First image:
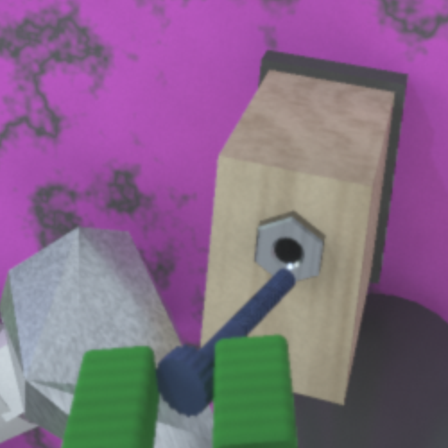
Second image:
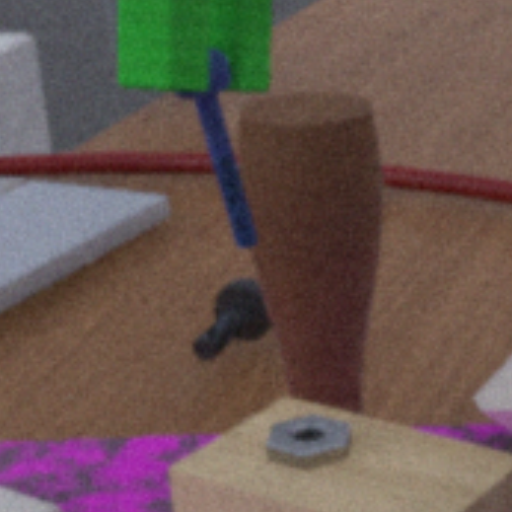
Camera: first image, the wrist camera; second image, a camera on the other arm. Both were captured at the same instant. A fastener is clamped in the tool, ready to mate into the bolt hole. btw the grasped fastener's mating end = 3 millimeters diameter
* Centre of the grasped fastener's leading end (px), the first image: (286, 278)
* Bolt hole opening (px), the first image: (287, 252)
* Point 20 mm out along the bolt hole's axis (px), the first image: (261, 324)
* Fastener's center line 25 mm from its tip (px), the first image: (184, 383)
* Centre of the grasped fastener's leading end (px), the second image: (247, 242)
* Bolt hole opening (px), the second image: (308, 432)
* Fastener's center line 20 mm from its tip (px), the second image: (208, 106)
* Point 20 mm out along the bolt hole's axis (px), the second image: (297, 289)
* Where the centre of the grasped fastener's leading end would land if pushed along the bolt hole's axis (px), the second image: (262, 407)
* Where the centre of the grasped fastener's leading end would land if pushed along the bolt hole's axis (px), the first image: (314, 198)

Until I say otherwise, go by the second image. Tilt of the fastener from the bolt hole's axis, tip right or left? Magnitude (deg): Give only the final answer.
Right, 9 degrees

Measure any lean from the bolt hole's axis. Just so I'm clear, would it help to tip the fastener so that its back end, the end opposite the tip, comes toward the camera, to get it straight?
No

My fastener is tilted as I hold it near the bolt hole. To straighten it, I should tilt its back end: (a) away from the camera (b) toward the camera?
a

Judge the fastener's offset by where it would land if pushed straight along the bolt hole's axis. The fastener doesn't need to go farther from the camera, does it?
No, it doesn't.
